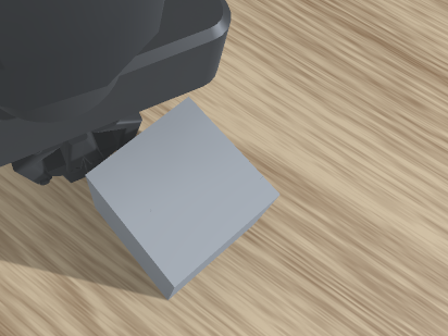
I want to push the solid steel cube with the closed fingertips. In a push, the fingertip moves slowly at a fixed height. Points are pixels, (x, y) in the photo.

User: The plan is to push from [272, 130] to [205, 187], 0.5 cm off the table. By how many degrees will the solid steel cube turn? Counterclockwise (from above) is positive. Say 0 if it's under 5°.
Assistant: 0
